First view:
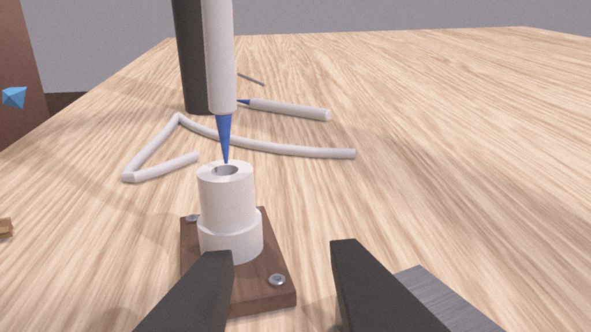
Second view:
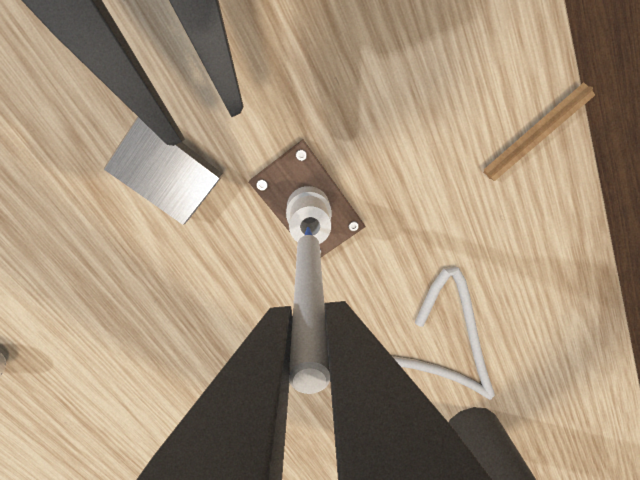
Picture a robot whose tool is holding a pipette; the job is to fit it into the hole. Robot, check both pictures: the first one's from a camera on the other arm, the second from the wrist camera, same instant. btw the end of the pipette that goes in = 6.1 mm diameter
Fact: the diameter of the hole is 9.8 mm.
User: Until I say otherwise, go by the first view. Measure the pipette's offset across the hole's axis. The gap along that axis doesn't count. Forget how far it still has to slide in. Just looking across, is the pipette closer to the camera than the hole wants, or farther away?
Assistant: closer

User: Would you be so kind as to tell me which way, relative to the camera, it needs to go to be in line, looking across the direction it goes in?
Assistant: Away from the camera

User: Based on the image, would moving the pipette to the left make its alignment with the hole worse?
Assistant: No

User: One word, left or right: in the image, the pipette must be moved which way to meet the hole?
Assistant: left
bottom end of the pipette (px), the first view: [226, 163]
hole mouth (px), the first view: [224, 170]
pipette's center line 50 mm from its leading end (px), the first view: [217, 15]
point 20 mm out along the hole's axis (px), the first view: [219, 116]
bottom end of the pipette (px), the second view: [308, 228]
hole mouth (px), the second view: [310, 226]
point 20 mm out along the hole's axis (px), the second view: [311, 242]
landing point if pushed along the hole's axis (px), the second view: [308, 226]
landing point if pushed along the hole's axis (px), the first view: [226, 170]
